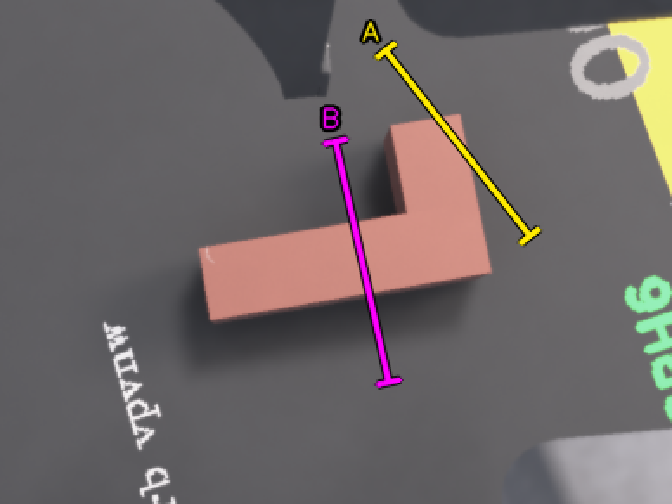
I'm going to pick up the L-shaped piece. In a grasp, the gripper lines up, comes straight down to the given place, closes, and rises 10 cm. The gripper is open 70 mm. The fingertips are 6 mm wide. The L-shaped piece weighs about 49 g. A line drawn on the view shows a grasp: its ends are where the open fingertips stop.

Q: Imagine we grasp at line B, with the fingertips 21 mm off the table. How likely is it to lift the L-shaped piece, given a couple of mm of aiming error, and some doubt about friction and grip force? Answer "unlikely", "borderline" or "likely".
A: likely
